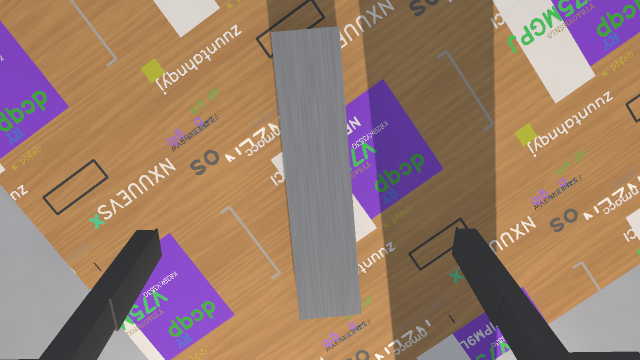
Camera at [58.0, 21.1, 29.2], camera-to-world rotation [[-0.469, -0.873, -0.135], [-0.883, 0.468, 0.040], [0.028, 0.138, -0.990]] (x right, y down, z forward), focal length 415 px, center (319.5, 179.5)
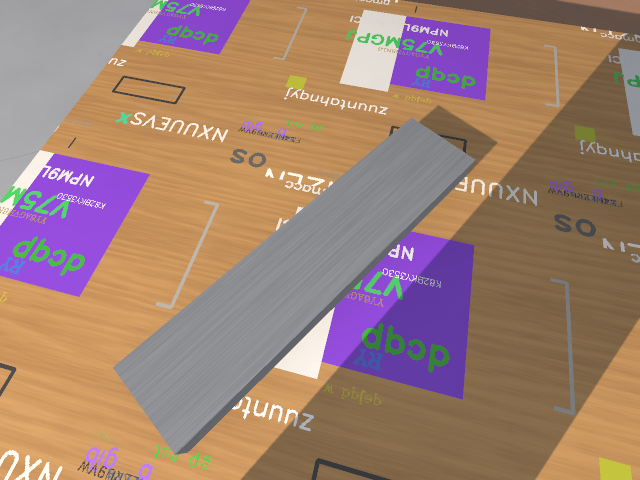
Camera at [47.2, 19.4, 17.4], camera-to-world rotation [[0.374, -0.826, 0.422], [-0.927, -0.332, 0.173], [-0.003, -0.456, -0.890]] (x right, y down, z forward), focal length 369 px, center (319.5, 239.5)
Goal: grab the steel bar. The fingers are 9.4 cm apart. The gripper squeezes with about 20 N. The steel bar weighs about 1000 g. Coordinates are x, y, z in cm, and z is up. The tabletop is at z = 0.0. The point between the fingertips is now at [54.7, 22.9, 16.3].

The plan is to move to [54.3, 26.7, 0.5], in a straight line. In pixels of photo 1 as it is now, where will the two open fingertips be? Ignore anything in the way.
[195, 207] and [329, 207]

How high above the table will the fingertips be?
0.5 cm

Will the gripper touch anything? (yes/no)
yes
